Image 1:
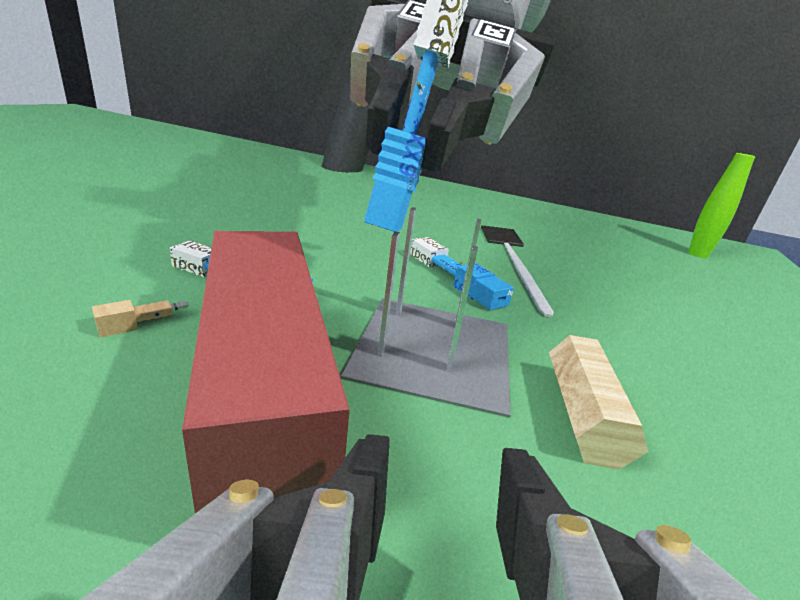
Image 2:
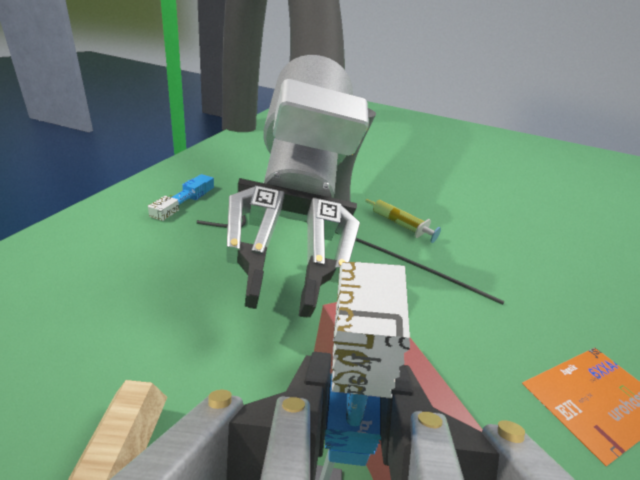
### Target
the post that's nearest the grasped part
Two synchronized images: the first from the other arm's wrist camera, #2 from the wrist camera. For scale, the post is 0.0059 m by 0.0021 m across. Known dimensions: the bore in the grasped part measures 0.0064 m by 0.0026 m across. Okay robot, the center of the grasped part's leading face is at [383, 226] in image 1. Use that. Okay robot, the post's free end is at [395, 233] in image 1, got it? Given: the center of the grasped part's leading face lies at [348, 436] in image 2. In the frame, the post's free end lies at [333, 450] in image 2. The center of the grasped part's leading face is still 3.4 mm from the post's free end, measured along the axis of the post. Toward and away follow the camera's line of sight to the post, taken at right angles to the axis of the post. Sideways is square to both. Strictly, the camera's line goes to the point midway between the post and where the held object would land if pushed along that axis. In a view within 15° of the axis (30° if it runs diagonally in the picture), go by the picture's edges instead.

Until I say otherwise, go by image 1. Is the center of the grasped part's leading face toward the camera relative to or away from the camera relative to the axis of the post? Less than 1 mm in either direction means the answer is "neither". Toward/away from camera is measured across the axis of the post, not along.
Toward
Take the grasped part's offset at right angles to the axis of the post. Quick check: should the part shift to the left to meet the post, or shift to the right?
It should shift to the right.
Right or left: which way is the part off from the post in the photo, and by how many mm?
Left, 5 mm
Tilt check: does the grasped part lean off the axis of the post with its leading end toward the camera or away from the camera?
Toward
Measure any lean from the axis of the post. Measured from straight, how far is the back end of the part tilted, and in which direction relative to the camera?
13°, away from the camera
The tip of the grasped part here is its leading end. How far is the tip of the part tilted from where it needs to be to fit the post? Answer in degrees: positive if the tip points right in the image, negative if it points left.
-10°
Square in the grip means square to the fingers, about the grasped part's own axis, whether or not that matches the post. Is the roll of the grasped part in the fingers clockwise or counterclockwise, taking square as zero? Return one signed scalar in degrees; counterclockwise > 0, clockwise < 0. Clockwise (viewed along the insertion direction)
0
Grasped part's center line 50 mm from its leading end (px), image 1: [421, 91]
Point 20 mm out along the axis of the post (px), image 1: [402, 183]
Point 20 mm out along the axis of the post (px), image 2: [343, 418]
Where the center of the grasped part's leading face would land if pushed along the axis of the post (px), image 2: [346, 441]
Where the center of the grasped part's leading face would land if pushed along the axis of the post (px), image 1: [382, 234]
